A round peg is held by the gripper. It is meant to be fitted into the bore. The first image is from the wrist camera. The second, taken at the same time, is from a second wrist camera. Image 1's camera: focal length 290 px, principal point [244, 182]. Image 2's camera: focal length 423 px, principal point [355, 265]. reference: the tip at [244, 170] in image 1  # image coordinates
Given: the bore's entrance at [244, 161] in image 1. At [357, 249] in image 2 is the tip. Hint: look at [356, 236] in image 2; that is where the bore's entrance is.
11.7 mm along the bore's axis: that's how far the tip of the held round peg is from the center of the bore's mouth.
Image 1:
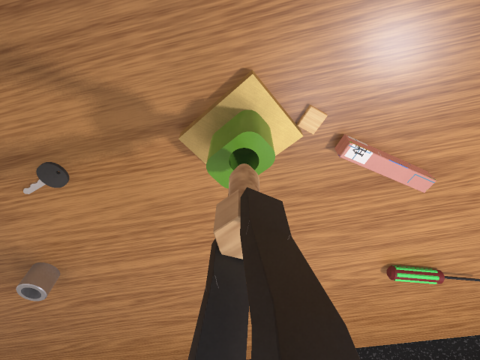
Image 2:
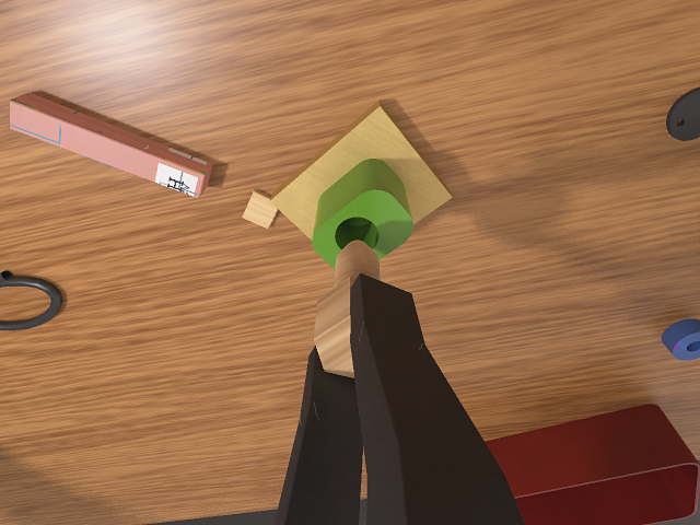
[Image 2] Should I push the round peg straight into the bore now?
Yes. It's lined up and straight, so guide it straight in.
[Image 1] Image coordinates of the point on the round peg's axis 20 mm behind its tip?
[244, 187]
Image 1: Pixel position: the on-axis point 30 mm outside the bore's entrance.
[244, 185]
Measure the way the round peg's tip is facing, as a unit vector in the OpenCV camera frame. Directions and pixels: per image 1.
[0.00, -0.58, 0.82]
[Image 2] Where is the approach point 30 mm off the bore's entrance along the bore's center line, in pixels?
[357, 272]
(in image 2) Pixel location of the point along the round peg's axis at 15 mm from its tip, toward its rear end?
[357, 267]
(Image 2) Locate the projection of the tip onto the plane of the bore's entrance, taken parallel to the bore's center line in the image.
[356, 236]
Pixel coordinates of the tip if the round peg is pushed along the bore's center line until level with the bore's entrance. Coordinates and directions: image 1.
[244, 161]
